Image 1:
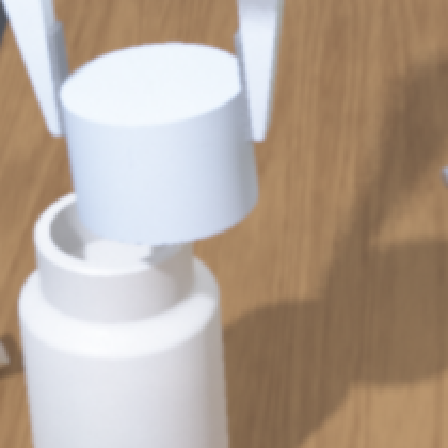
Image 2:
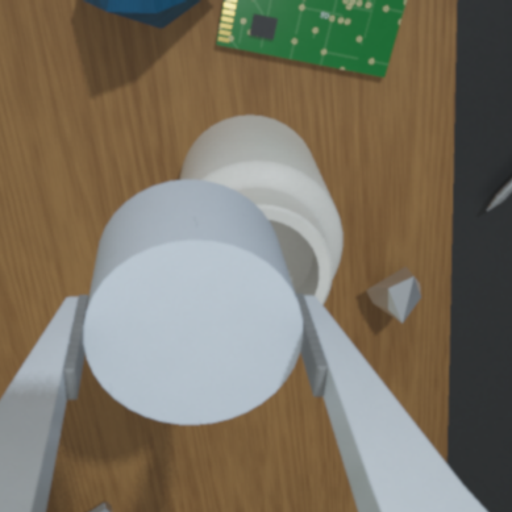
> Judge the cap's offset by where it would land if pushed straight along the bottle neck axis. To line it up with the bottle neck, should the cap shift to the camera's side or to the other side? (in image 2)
the other side
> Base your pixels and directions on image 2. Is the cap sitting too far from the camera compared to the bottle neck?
No
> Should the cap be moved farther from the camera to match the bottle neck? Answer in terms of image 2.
Yes
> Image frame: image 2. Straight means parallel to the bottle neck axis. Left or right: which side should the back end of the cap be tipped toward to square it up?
Left
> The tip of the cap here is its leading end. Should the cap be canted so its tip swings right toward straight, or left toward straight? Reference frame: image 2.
Right
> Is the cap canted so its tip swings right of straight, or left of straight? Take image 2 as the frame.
Left
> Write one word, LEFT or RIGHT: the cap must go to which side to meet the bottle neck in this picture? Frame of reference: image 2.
RIGHT
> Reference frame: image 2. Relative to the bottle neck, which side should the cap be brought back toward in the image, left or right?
Right
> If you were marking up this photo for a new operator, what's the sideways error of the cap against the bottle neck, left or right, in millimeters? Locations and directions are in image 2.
Left, 16.3 mm
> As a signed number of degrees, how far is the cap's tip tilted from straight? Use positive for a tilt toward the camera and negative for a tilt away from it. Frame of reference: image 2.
+4.8°
